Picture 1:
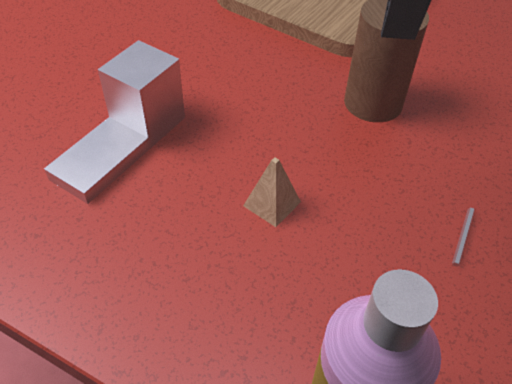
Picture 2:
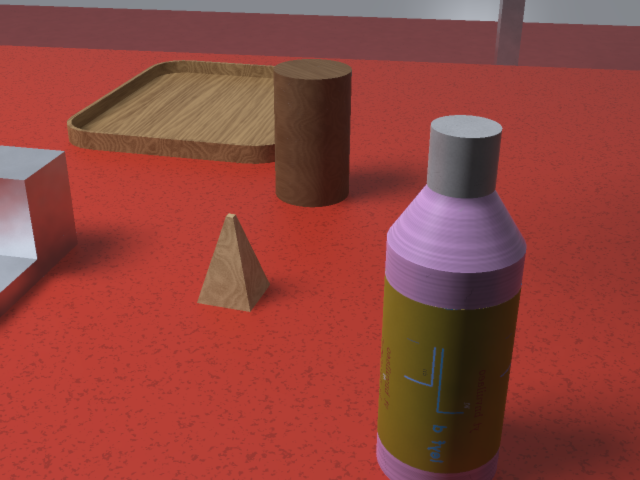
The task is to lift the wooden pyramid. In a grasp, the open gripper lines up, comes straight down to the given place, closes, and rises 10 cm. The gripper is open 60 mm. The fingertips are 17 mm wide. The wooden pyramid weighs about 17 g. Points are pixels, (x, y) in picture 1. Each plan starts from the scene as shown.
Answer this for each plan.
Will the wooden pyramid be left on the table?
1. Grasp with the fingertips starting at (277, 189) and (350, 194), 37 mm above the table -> Yes
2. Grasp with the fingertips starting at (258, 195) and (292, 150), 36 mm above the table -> No
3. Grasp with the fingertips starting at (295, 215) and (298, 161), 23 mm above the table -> Yes
